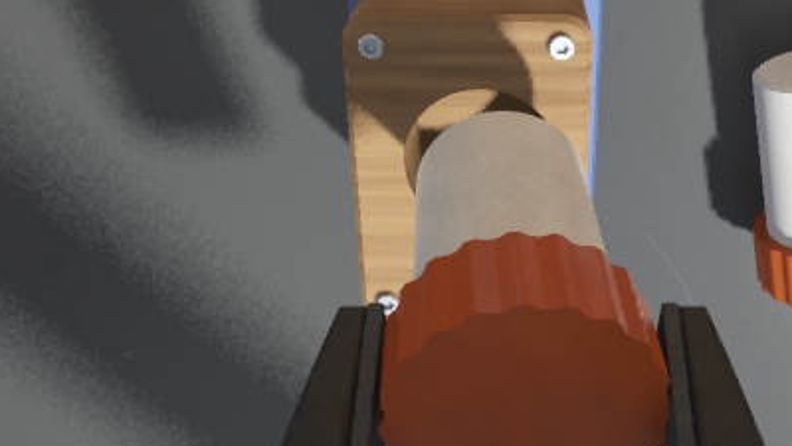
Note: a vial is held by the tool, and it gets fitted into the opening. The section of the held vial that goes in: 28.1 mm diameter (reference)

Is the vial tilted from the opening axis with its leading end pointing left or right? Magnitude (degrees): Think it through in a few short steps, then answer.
Leading end at (500, 183)
50 mm back along its center line: (524, 395)
If it were straight, that would be at (492, 367)
The difference has a component of 34.9 px right
At about 8.26 px/mm, that's 34.9 / 8.26 = 4.2 mm
Its rear end leans asin(4.2 / 50) = 5° that way, so its leading end points left
Answer: 5° left
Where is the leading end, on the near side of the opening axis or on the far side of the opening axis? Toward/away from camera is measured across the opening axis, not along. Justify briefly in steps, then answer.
Leading end at (500, 183), opening at (482, 162)
Gap along the axis ≈ 18.1 mm
Pushed straight in, it lands at (502, 140)
Its miss has a component of 23.7 px to the near side
Scale that way ≈ 4.95 px/mm
Offset = 23.7 / 4.95 = 4.8 mm
Answer: Near side
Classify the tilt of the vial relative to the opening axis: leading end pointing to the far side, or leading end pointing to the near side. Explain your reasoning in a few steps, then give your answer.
If it were straight, the vial would be seen about 26° from end-on
It's seen about 31° from end-on
Its rear end leans 31 - 26 = 5° to the far side, so its leading end points to the near side
Answer: Near side
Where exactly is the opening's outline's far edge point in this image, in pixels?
(477, 230)
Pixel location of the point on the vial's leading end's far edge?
(495, 245)
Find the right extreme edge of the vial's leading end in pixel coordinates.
(575, 185)
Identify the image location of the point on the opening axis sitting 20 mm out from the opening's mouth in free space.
(477, 213)
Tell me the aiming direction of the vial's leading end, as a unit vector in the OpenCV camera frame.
[-0.08, -0.52, 0.85]
